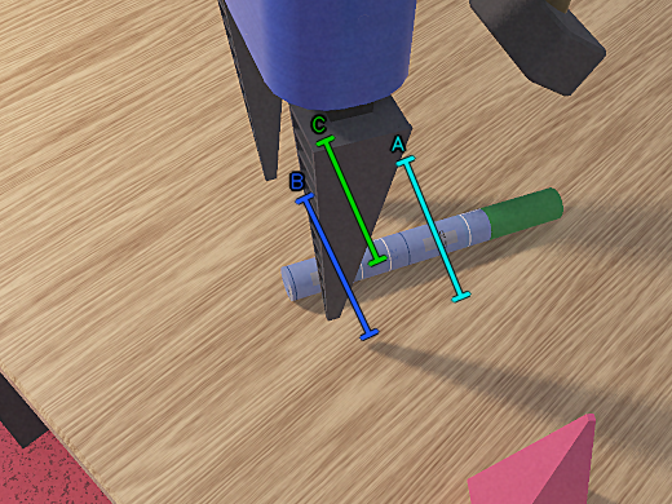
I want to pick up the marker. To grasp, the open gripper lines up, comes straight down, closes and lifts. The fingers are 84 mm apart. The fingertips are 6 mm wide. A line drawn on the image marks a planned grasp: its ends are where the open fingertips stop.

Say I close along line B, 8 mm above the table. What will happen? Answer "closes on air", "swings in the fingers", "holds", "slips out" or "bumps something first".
holds
